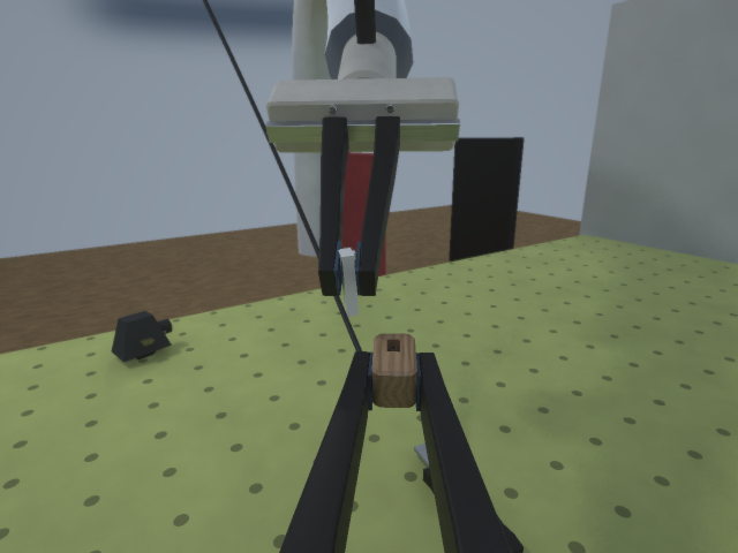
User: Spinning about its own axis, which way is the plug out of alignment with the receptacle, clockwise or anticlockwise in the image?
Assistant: It's out anticlockwise.
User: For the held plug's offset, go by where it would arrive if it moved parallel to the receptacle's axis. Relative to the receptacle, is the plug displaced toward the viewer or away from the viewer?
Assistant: Away from the viewer
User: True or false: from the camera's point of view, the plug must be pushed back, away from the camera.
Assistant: False
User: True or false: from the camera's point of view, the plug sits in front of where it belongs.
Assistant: False
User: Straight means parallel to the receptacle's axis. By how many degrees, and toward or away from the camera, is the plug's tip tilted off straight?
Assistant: 3 degrees, toward the camera.
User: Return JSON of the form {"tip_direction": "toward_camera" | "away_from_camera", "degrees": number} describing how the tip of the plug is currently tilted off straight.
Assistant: {"tip_direction": "toward_camera", "degrees": 3}
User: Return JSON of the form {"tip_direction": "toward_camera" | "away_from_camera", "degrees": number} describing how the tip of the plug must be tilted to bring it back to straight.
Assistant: {"tip_direction": "away_from_camera", "degrees": 3}
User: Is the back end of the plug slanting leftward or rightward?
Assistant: It slants leftward.
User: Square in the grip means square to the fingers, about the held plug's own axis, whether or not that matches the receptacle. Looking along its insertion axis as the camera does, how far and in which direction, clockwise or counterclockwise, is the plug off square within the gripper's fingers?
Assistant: It's 16° counterclockwise off square in the fingers.
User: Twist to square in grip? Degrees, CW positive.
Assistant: +16°
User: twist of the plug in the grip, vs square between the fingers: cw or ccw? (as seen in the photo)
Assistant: ccw
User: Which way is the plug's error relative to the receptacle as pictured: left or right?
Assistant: Left
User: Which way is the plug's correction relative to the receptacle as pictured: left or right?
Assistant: Right
